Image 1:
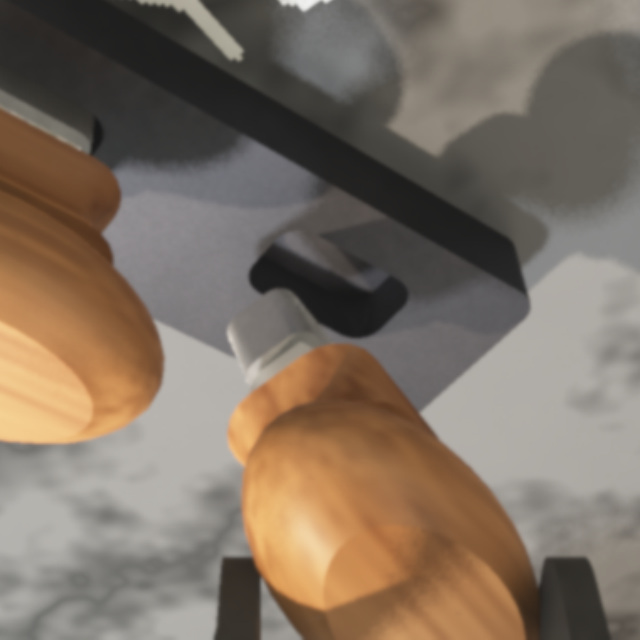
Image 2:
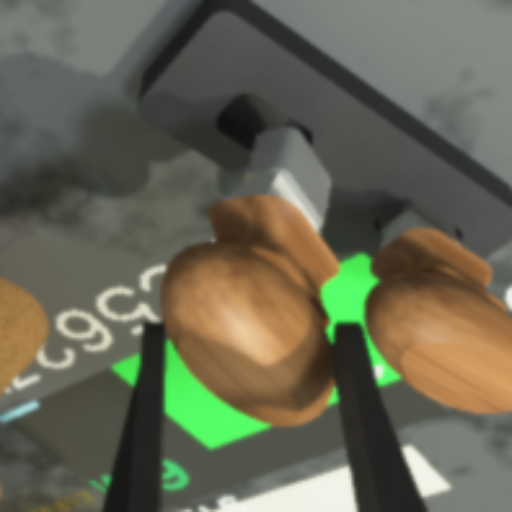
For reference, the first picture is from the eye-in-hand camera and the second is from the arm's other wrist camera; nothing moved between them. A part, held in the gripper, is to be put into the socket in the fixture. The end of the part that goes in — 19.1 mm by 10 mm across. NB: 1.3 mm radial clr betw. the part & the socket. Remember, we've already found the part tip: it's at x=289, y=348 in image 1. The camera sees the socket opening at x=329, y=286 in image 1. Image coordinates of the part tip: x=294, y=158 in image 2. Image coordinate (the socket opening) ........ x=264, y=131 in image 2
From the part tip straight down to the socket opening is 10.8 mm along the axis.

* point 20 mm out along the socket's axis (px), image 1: x=338, y=394
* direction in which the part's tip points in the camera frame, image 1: [-0.27, -0.44, 0.86]

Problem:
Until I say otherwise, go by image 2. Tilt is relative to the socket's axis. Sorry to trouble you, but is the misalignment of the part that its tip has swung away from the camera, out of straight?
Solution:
No

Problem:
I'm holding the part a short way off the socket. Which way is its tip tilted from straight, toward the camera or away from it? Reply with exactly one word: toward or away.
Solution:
toward

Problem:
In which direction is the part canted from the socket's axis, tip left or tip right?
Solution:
right

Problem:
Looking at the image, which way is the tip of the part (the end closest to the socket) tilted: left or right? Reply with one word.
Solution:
right
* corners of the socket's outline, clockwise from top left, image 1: x=292, y=221, x=420, y=291, x=363, y=346, x=236, y=282

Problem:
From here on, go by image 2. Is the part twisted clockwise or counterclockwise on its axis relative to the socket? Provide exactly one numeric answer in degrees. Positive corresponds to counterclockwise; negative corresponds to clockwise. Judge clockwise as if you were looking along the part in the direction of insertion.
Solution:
-22.5
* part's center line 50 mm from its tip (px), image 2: x=240, y=383
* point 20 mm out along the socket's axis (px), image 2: x=268, y=190

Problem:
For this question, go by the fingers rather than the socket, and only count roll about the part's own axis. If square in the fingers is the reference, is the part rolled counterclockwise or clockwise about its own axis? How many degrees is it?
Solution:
counterclockwise, 33.1°
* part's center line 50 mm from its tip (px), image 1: x=428, y=623
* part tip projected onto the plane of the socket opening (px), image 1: x=287, y=292
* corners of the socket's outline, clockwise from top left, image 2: x=244, y=86, x=320, y=137, x=283, y=172, x=208, y=124
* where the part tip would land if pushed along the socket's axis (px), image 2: x=290, y=128

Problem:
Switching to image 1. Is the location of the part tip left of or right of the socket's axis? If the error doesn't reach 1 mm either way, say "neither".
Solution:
left

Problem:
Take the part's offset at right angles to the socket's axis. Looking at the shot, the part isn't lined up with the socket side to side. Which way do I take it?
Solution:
Right
